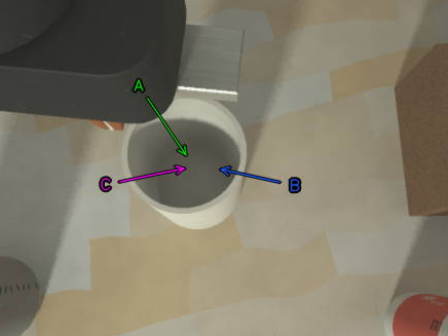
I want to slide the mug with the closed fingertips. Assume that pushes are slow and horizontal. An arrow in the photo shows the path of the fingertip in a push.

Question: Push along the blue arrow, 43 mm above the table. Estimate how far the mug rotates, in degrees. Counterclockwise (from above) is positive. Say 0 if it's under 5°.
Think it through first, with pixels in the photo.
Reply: The push goes from [279, 182] to [221, 169].
In the photo, it goes mostly left.
The center of mass is at [194, 166].
The push's line passes through the center of mass.
Pushing left, through the center of mass, slides it with almost no turn.
Answer: 0
